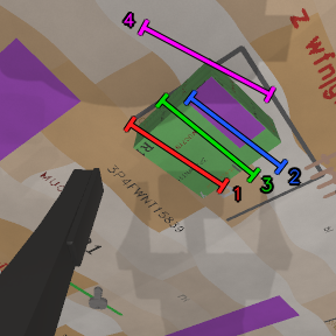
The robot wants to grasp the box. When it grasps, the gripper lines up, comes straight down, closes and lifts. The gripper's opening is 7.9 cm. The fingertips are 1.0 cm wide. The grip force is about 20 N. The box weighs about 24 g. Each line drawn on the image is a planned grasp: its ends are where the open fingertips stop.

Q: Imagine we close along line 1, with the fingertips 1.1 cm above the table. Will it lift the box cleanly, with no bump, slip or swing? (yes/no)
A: yes
